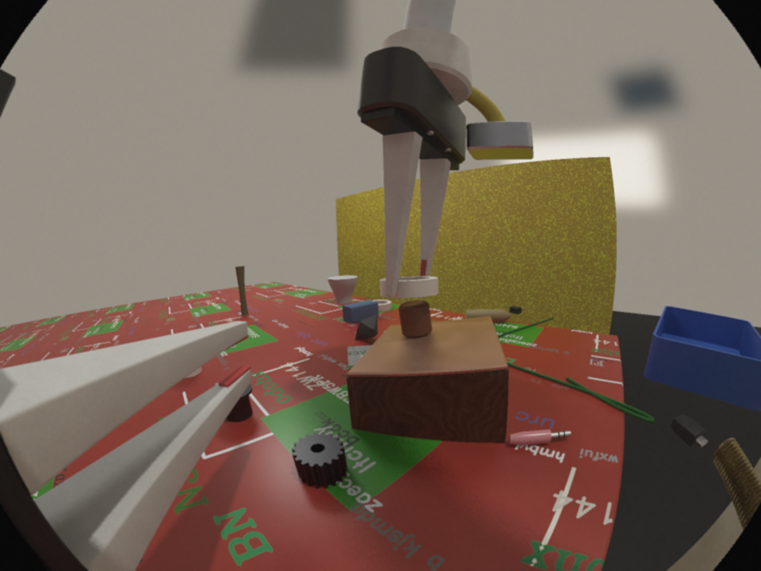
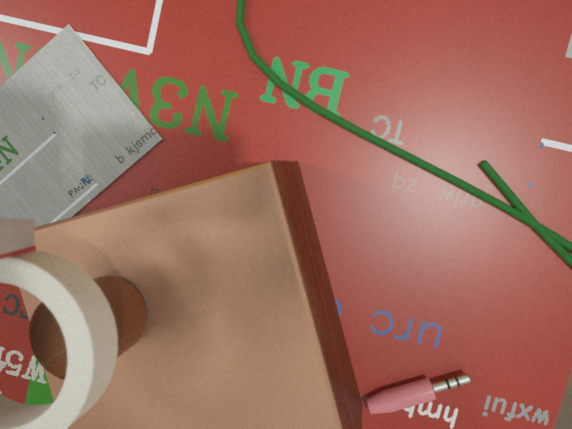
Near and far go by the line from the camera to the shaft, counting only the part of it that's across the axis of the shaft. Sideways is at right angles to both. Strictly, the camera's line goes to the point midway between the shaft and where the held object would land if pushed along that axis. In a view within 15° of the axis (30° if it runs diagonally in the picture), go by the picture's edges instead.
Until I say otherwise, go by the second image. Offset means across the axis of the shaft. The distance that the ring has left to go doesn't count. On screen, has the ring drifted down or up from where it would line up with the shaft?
Up
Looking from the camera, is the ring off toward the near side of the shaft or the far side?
Far side
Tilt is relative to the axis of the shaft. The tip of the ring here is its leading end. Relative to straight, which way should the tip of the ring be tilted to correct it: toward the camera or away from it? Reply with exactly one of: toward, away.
toward
